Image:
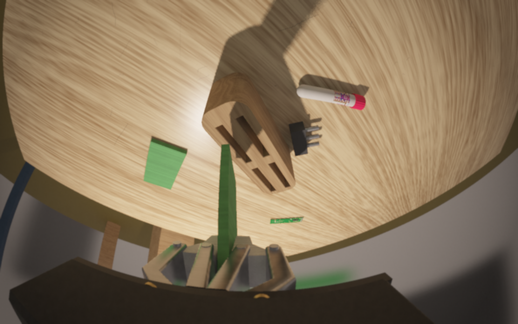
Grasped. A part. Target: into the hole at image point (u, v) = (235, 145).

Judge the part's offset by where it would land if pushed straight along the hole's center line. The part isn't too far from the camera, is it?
Yes, it is.
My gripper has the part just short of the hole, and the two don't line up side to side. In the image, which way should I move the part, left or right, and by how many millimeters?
Right, 3.6 mm
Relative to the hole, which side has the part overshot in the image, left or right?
Left
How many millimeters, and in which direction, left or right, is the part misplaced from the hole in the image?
3.6 mm, left
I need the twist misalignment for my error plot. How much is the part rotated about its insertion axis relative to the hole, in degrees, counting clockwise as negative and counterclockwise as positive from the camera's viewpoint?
-25°
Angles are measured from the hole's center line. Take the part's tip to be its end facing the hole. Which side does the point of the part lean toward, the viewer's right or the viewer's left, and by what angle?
The viewer's left, 2°
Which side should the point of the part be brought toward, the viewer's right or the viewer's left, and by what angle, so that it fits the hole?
The viewer's right, 2°
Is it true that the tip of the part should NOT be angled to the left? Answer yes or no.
yes
